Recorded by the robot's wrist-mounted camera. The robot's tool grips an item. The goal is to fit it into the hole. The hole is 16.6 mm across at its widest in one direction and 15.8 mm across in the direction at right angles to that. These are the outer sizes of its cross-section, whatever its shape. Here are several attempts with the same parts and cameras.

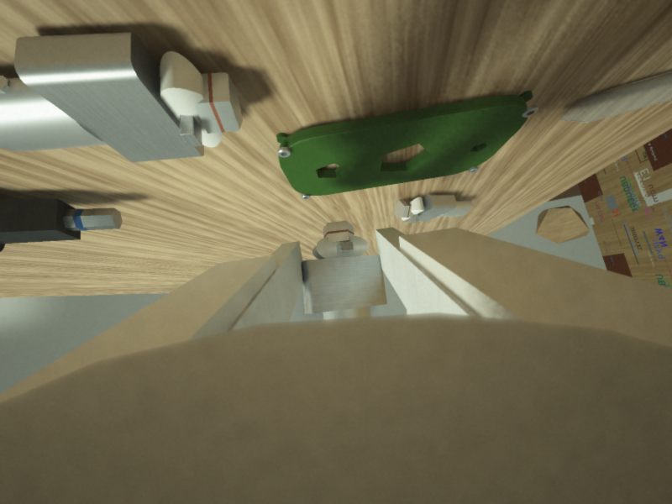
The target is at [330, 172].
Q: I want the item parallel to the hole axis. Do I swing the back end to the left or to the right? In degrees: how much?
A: Right, 2°
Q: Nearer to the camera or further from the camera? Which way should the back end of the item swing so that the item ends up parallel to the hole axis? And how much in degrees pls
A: 0°
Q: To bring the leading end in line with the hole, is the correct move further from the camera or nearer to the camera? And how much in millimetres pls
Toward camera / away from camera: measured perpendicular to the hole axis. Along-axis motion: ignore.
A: Nearer, 2.1 mm
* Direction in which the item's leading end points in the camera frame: [-0.11, -0.98, 0.18]

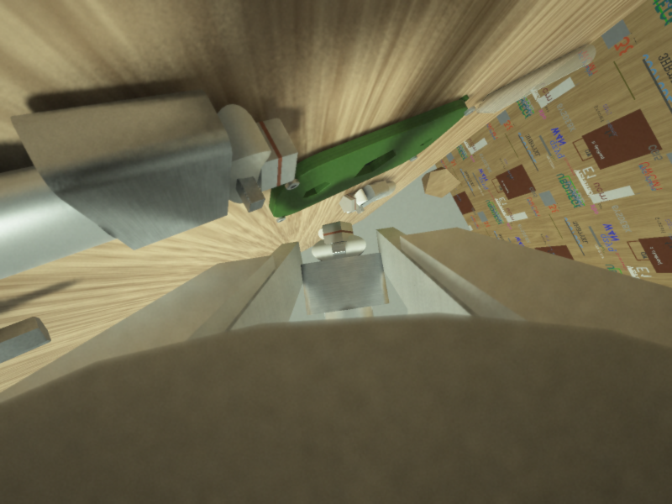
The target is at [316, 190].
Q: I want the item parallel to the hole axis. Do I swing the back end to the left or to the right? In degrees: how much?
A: Right, 19°
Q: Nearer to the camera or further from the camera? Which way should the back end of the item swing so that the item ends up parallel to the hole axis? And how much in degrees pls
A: Further, 10°
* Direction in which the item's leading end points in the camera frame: [-0.14, -0.98, 0.16]

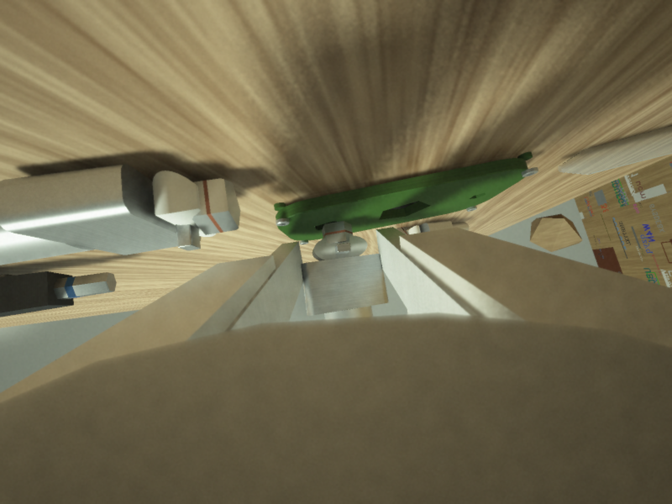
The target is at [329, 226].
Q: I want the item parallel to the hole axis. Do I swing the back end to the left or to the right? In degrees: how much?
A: Right, 3°
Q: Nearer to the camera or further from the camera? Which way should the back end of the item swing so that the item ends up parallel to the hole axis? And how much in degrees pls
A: 0°
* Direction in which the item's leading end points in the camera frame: [-0.14, -0.98, 0.16]

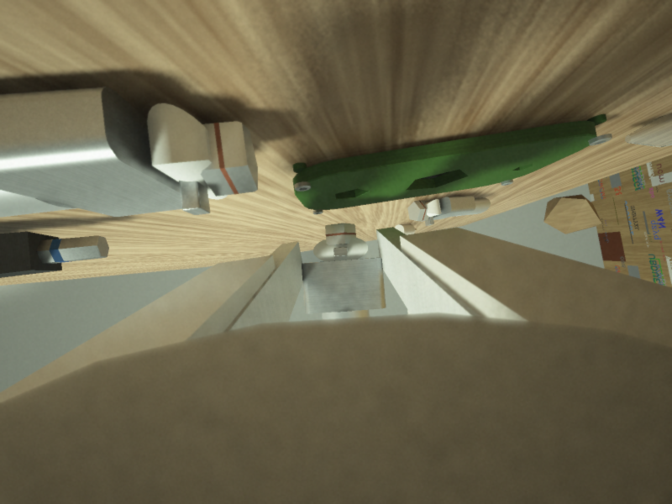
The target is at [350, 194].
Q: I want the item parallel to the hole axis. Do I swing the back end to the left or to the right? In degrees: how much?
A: Right, 4°
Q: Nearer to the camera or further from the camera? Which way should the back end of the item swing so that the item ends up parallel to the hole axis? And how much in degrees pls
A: 0°
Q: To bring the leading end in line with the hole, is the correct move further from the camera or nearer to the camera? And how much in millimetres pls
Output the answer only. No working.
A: Nearer, 14.3 mm
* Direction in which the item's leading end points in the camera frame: [-0.08, -1.00, 0.04]

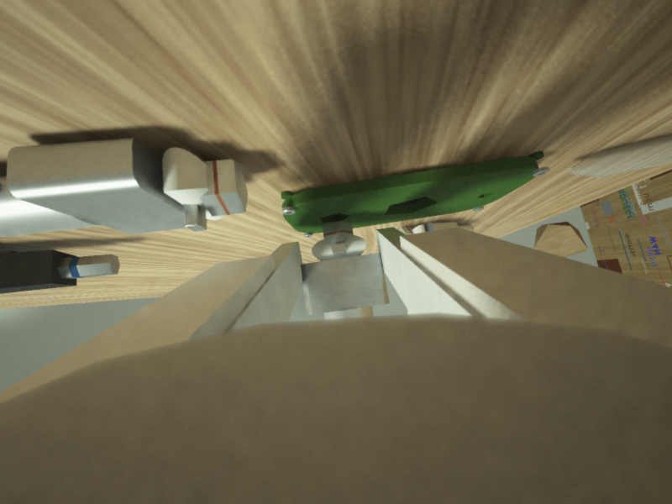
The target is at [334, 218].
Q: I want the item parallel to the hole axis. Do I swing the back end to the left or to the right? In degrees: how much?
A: 0°
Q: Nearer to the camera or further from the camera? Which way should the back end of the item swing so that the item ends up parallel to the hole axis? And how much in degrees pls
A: 0°
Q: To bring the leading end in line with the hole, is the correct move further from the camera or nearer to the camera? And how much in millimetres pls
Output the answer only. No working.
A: 0.0 mm
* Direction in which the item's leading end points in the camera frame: [-0.14, -0.98, 0.16]

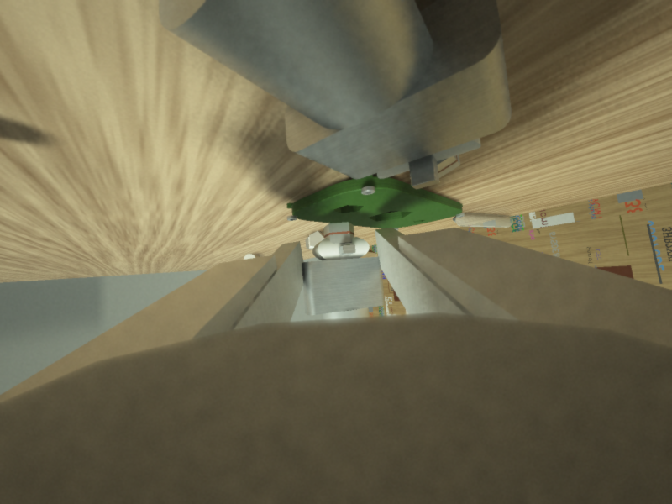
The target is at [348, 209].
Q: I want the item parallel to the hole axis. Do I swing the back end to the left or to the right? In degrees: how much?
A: 0°
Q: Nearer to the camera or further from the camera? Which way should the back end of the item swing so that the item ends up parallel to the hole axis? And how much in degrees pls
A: 0°
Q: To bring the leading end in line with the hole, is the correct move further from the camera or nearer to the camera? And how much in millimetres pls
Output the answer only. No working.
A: Further, 3.1 mm
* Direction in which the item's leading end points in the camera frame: [-0.09, -0.99, 0.10]

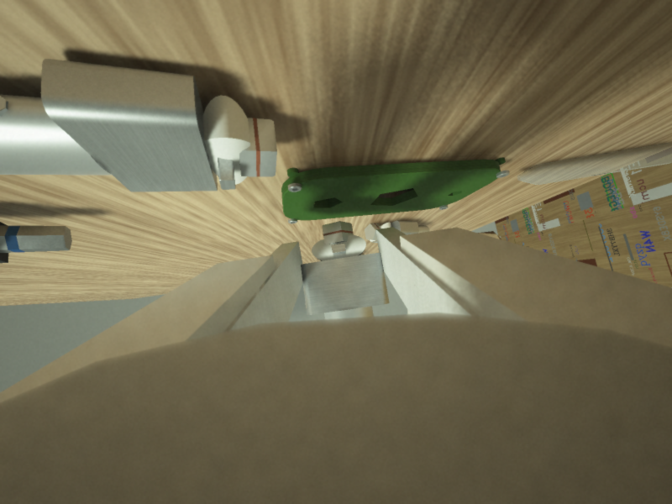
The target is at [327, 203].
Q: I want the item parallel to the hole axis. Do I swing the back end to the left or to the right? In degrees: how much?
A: 0°
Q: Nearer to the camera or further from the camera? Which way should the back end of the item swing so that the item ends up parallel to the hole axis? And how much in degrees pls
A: 0°
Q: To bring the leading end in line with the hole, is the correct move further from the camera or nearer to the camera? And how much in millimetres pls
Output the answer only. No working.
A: Further, 3.8 mm
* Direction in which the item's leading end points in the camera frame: [-0.14, -0.98, 0.16]

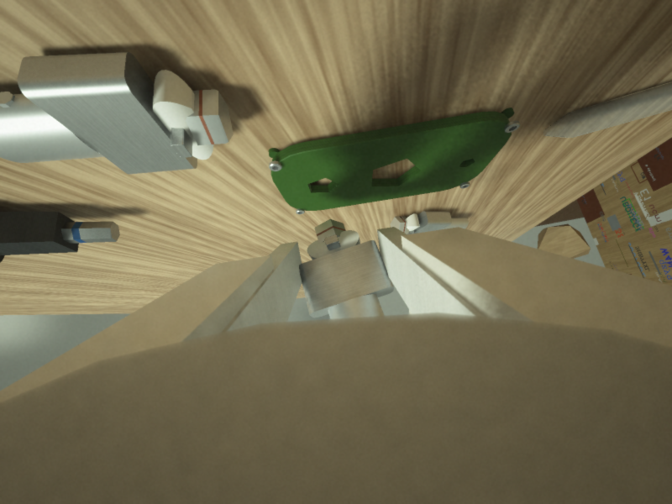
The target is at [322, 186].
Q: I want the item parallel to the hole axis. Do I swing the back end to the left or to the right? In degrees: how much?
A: Left, 9°
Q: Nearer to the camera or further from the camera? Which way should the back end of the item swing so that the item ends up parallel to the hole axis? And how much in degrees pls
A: Further, 11°
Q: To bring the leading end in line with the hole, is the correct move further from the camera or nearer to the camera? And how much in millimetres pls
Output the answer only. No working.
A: Nearer, 3.4 mm
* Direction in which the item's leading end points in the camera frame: [-0.28, -0.85, 0.44]
